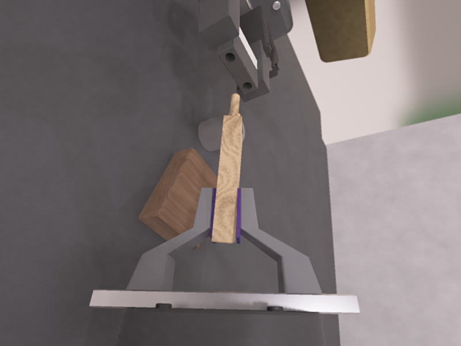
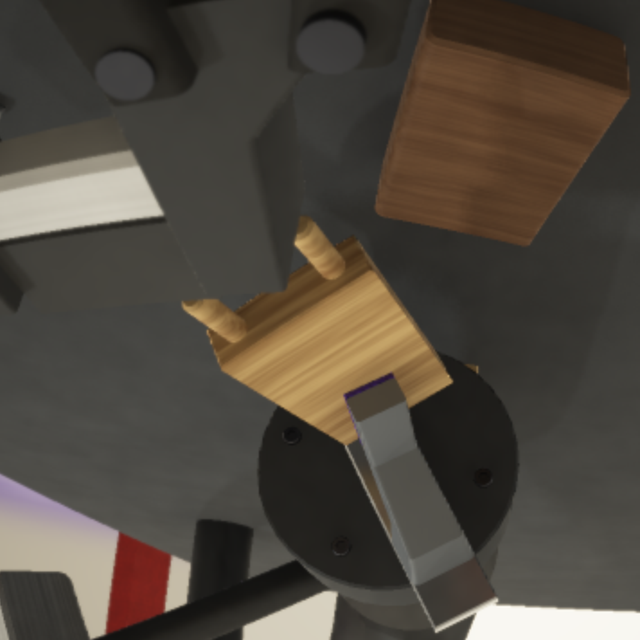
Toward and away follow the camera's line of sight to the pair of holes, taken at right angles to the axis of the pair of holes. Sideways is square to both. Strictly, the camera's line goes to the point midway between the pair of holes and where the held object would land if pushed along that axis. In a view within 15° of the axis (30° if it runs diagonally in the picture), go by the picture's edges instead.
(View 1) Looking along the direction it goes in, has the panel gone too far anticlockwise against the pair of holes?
No
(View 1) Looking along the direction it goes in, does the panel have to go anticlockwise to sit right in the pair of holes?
Yes
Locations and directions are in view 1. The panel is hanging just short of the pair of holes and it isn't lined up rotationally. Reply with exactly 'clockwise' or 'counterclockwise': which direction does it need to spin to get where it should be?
counterclockwise
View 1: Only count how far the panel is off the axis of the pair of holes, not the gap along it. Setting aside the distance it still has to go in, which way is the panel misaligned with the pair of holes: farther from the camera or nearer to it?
Farther
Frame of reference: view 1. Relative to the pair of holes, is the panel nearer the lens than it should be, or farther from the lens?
Farther
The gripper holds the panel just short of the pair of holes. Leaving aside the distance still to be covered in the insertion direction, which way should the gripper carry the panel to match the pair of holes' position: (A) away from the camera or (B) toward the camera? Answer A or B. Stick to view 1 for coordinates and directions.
B
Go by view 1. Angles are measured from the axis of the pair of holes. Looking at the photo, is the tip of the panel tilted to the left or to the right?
To the right.
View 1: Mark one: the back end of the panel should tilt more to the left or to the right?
right
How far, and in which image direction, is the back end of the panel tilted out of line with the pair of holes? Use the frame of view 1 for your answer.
3° to the left
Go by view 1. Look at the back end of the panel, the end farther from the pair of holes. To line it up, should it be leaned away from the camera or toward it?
Toward it
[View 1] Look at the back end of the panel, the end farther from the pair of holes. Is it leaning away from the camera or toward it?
Away
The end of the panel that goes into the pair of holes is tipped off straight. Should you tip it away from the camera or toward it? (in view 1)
away
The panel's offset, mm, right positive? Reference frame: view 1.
-1.2 mm
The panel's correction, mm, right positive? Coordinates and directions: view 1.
1.2 mm
